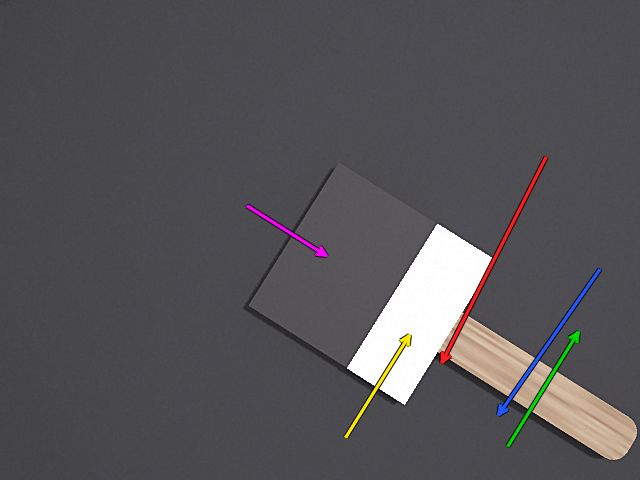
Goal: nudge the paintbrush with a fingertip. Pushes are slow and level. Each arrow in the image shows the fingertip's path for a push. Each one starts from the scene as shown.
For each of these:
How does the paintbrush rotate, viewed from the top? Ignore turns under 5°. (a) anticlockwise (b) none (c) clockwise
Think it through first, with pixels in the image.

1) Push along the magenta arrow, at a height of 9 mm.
Center of mass: [421, 314]
Path: [247, 206] to [325, 255]
The line of the push goes through the center of mass.
That leaves almost no lever to turn it.
Answer: b

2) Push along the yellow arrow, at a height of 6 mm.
Center of mass: [421, 314]
Path: [346, 436] to [409, 336]
The line of the push goes through the center of mass.
That leaves almost no lever to turn it.
Answer: b
